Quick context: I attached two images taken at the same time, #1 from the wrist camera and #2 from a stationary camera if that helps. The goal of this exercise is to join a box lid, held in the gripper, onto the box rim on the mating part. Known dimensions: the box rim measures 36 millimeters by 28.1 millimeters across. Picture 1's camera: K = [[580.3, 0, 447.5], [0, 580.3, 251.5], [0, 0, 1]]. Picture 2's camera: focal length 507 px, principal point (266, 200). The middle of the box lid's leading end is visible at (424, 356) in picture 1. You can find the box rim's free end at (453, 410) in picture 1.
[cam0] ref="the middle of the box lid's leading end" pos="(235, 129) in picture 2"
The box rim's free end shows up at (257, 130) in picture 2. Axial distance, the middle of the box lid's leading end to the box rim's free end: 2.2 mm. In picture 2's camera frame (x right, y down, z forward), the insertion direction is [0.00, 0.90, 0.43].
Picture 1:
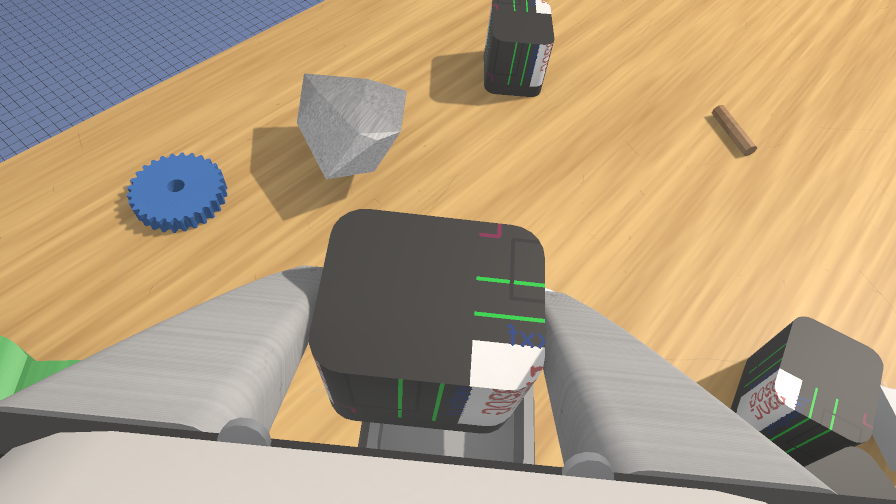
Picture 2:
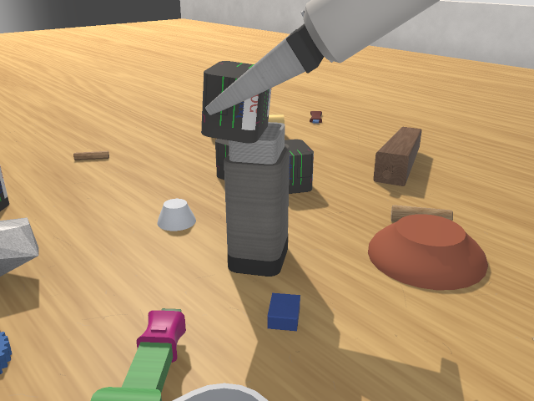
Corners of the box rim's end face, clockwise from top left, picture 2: (242, 120), (285, 123), (275, 141), (226, 138)
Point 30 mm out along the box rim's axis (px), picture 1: (468, 353)
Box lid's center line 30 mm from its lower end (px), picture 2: (239, 78)
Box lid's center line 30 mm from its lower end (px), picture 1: (431, 303)
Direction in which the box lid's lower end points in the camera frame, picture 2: [-0.10, 0.89, 0.44]
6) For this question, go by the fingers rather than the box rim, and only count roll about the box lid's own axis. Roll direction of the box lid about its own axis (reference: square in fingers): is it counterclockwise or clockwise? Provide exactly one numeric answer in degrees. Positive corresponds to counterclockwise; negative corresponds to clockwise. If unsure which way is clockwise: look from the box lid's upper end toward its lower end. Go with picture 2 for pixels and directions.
0
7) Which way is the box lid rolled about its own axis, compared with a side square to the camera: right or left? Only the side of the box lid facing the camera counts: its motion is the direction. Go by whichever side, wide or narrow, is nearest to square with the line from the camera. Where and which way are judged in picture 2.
Left
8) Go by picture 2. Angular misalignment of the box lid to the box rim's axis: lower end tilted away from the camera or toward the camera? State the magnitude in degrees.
Away, 1°
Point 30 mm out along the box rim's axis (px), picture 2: (257, 79)
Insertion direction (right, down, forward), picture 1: [-0.08, 0.57, 0.82]
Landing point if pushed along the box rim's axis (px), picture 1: (424, 359)
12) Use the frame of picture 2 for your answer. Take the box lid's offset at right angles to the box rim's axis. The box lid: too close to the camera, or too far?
Too close
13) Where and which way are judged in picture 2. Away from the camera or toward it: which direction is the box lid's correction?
Away from the camera.
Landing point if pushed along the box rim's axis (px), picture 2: (235, 133)
